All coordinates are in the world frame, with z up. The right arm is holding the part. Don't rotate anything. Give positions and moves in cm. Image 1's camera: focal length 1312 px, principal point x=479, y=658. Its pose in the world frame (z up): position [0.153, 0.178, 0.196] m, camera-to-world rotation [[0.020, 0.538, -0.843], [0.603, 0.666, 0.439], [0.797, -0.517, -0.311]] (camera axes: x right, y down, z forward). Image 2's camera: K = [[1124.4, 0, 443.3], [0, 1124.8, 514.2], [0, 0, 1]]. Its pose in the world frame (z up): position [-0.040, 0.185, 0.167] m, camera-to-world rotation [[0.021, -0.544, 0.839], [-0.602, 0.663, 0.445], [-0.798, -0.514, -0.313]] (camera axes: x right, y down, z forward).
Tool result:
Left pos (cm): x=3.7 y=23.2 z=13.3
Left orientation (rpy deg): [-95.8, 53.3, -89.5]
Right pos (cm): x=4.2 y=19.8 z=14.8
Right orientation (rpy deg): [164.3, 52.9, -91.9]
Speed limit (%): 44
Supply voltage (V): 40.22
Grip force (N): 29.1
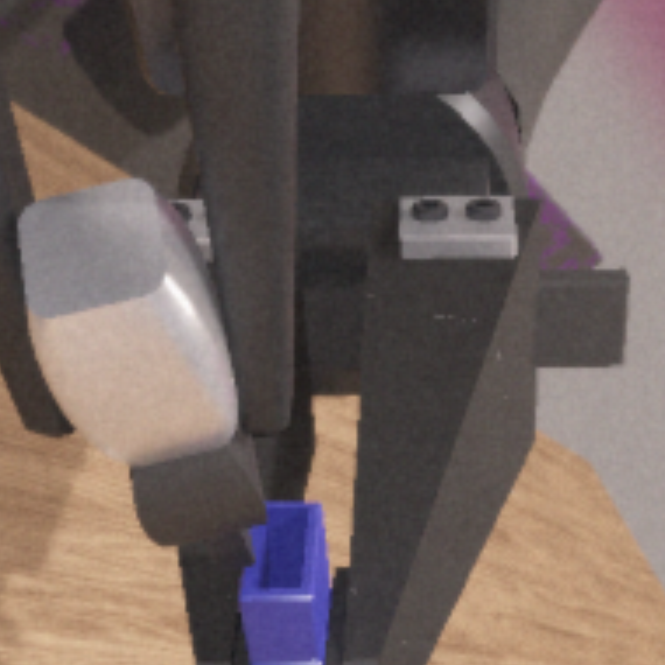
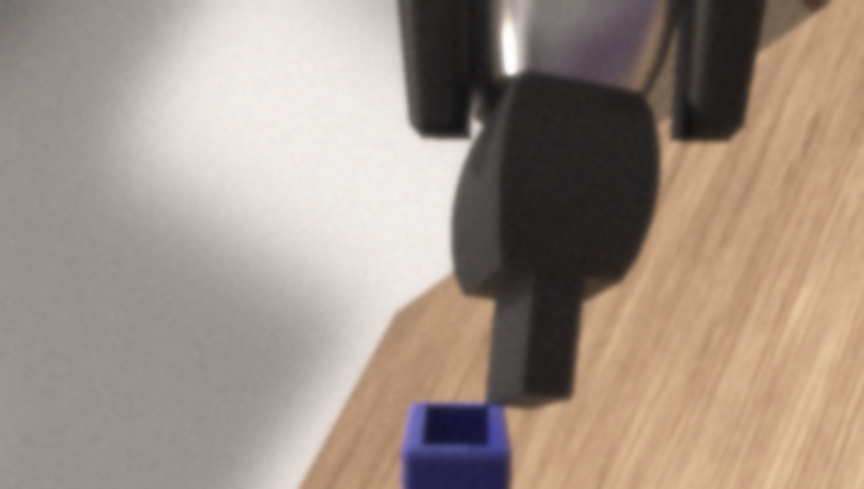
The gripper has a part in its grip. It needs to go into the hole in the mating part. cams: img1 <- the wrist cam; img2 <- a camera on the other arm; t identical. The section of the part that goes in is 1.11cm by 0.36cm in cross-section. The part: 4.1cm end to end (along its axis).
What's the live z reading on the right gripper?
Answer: 14.8
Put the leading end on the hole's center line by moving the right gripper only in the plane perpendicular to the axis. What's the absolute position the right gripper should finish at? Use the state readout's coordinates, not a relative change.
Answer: x=4.3 y=20.1 z=15.2
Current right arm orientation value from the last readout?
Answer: [164.3, 52.9, -91.9]
